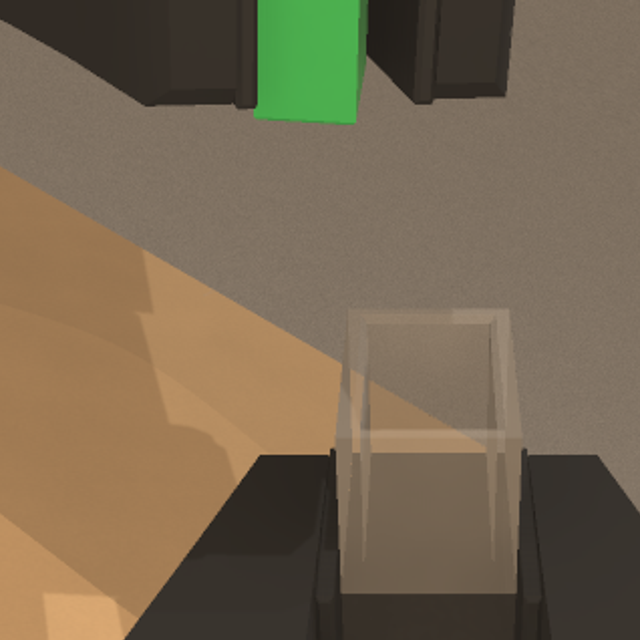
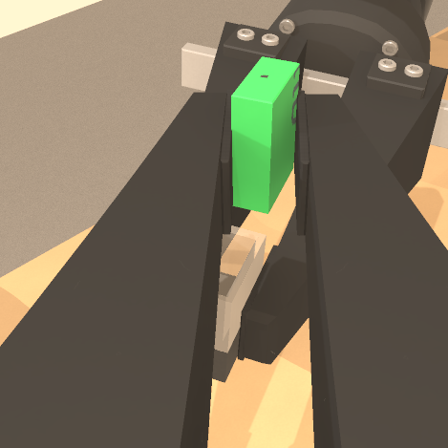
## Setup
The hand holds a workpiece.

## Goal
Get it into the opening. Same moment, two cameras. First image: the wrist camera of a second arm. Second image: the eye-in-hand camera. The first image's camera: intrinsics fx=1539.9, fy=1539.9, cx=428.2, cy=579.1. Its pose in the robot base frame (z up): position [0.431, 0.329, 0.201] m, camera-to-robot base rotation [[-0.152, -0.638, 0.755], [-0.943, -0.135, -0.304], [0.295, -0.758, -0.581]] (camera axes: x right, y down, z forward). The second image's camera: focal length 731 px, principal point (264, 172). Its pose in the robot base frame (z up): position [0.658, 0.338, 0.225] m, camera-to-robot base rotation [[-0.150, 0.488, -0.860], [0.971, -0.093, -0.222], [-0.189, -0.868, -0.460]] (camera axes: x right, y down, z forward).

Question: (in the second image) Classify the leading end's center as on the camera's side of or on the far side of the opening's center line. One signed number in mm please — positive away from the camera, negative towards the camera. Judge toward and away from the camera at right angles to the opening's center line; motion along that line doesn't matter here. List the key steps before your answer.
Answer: The second image: leading end at (263, 187), opening at (218, 257)
The first image: leading end at (313, 90), opening at (428, 368)
Let g be the gap along the axis, d the offset away from the second image's camera, and s the offset to the right in the second image
s ≈ 7.7 mm
In the second image it looks 13.7 mm out along the axis: 0.74 g + 0.67 d - 0.02 s = 13.7
In the first image it looks 20.4 mm out along the axis: 0.89 g - 0.44 d - 0.13 s = 20.4
Solving: g = 22.2 mm, d = -3.8 mm
Answer: -3.8

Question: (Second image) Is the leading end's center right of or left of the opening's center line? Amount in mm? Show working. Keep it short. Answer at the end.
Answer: Leading end at (263, 187), opening at (218, 257)
Gap along the axis ≈ 22.2 mm
Pushed straight in, it lands at (254, 274)
Its miss has a component of 37.4 px right
Scale that way ≈ 4.84 px/mm
Offset = 37.4 / 4.84 = 7.7 mm
Answer: 7.7 mm right

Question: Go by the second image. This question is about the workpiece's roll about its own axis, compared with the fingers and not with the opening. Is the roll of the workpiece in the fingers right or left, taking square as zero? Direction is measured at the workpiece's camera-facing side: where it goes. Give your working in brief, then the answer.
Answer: Across its leading end, its midline runs from (245, 183) to (281, 191)
Square in the fingers, that would run from (244, 186) to (282, 187)
So it's rolled about 18° left
Answer: left

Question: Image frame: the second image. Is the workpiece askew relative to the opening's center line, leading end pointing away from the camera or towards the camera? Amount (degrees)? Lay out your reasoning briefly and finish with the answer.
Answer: If it were straight, the workpiece would be seen about 54° from end-on
It's seen about 54° from end-on
Its tail end leans 54 - 54 = 0°
Answer: 0 deg

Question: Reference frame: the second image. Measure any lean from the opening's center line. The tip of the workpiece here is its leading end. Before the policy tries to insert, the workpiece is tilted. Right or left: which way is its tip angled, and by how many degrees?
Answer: Right, 3 degrees

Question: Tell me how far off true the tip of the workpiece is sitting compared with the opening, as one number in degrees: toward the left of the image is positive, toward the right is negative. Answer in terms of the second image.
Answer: -3°

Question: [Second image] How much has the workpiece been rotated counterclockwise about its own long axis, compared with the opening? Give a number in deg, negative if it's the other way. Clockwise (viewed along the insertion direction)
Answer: -1

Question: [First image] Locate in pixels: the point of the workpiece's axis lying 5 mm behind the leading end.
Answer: (314, 21)

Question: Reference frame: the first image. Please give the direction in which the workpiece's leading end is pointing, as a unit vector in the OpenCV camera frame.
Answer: [-0.05, 0.82, 0.56]

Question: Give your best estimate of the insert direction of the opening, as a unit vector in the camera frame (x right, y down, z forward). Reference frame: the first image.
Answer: [0.00, 0.81, 0.58]

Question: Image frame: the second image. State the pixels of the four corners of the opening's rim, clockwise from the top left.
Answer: (210, 225), (256, 237), (226, 294), (176, 279)

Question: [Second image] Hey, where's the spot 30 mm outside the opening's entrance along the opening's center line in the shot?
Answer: (225, 136)

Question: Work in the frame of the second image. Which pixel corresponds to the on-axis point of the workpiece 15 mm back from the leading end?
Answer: (265, 118)

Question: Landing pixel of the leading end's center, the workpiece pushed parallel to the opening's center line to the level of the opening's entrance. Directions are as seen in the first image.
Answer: (324, 359)
